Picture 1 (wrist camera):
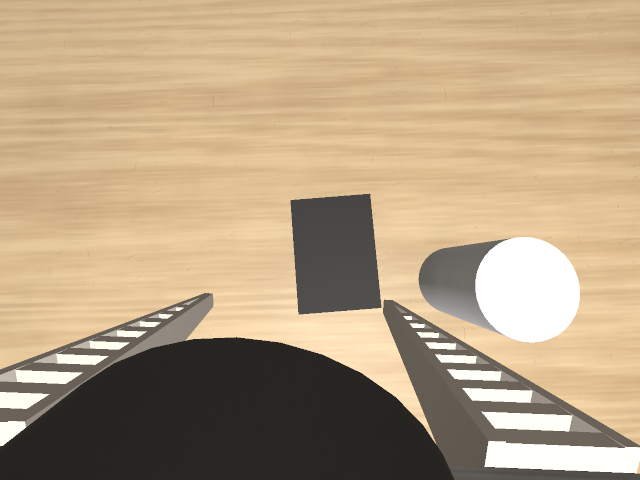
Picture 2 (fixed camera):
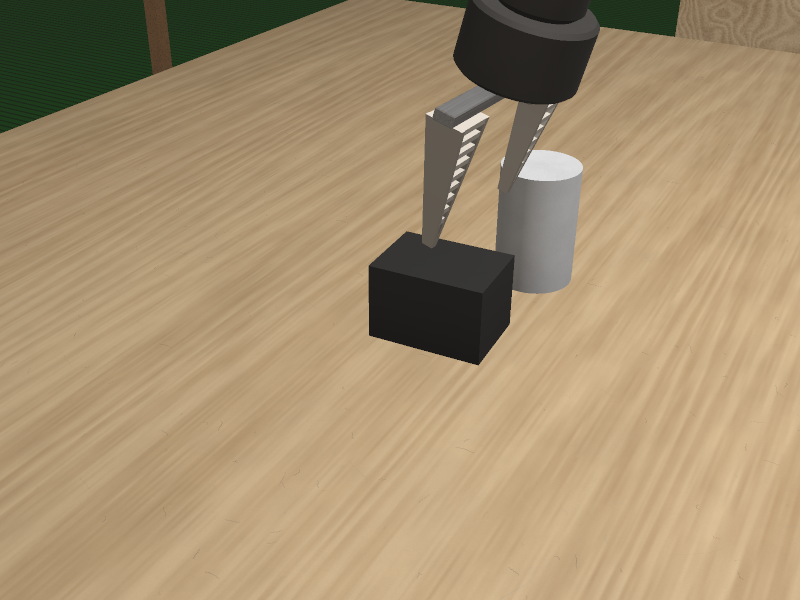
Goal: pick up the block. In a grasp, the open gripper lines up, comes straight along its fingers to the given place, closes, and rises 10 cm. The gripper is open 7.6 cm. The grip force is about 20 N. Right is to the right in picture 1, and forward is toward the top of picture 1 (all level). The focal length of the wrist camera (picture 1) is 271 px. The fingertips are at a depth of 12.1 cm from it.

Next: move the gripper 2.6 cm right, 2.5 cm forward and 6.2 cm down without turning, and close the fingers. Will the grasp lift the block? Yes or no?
Yes

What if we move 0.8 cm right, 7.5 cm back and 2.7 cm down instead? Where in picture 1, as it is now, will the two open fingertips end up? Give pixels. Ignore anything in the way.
[242, 439] and [389, 445]

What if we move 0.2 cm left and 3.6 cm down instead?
[234, 292] and [365, 296]

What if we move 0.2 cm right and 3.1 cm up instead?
[181, 311] and [409, 319]
